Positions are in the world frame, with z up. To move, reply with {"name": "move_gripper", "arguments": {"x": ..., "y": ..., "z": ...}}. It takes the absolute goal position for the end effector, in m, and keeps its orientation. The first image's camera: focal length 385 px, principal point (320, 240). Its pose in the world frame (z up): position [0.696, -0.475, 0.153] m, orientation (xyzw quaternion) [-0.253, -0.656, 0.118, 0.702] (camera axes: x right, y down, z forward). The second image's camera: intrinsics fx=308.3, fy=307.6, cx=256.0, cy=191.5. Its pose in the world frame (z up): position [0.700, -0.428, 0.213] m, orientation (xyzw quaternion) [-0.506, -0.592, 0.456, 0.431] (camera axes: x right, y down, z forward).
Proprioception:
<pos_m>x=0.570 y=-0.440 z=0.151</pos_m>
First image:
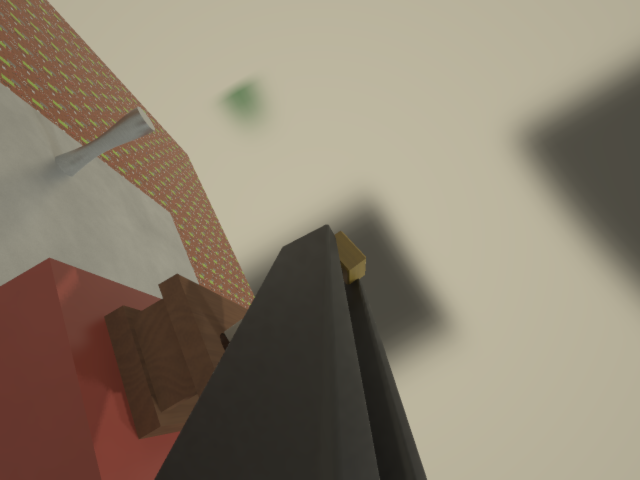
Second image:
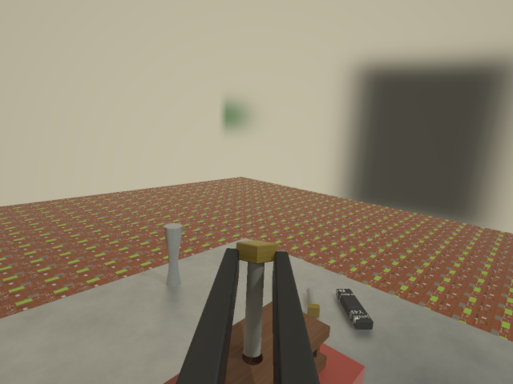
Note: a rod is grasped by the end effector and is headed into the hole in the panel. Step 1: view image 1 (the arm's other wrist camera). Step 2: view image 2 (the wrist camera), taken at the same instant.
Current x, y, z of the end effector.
x=0.570 y=-0.440 z=0.151
